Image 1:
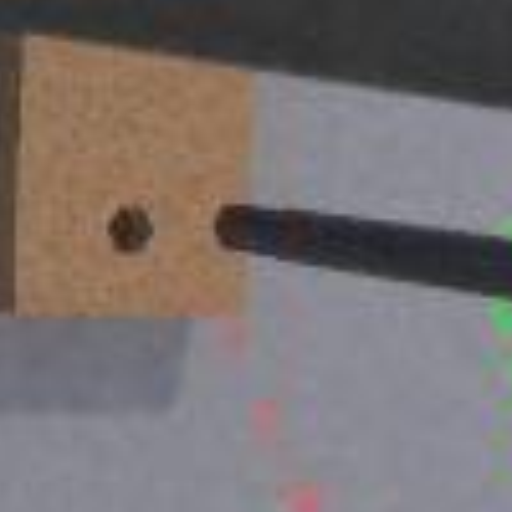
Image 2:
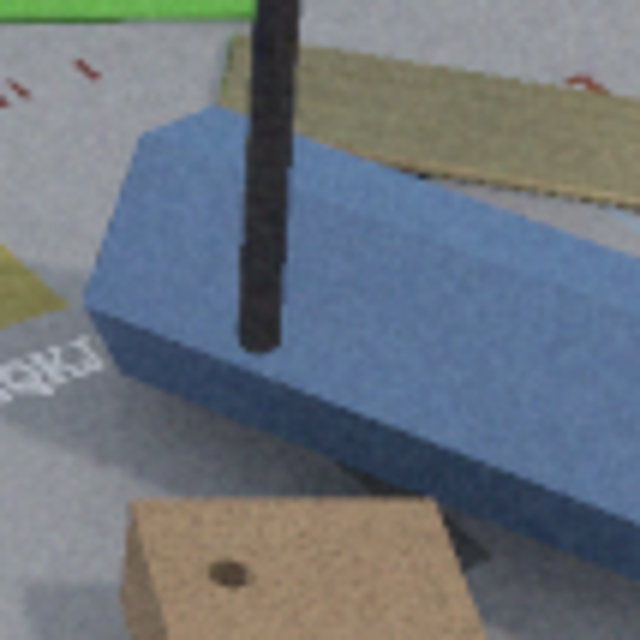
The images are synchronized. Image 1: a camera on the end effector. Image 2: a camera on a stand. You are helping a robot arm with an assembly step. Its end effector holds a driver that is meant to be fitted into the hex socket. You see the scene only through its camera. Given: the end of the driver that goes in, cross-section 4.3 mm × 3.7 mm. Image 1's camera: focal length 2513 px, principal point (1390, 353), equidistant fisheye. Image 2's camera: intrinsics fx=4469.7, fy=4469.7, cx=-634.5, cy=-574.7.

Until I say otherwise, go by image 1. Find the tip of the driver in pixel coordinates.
(233, 226)

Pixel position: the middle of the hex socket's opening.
(130, 230)

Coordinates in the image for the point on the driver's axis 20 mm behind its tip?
(344, 243)

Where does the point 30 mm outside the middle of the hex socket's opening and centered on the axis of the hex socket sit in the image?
(257, 230)

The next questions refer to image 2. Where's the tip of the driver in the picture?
(258, 343)

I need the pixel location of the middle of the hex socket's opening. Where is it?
(230, 573)

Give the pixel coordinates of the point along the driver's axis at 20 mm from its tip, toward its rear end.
(267, 174)

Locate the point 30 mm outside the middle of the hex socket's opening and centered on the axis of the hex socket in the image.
(260, 319)

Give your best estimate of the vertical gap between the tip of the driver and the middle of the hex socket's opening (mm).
27

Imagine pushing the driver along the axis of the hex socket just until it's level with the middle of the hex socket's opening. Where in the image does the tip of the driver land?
(231, 568)

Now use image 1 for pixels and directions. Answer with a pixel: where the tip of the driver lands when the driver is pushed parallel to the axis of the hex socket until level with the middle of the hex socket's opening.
(122, 226)

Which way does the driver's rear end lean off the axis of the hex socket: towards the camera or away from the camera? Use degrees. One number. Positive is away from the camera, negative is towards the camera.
+3

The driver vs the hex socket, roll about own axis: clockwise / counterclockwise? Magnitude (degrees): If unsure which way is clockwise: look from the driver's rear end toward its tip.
Unclear from this view: probably between 18 degrees clockwise and 11 degrees counterclockwise. A closer look or another angle would help.

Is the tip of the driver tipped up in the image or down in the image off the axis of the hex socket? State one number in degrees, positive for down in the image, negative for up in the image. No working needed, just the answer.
-4

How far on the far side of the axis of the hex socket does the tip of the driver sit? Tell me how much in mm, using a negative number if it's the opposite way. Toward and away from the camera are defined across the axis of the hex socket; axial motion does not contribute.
-1

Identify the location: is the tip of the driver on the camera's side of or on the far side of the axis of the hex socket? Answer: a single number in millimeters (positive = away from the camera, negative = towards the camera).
-1
